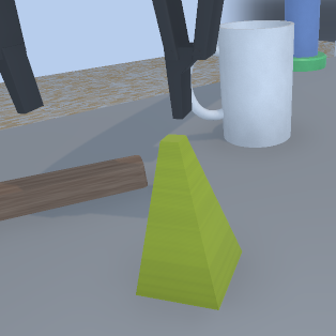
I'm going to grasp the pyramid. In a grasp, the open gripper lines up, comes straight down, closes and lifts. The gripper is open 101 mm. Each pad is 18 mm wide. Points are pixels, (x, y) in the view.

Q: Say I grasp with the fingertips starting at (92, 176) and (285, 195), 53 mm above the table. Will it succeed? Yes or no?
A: Yes
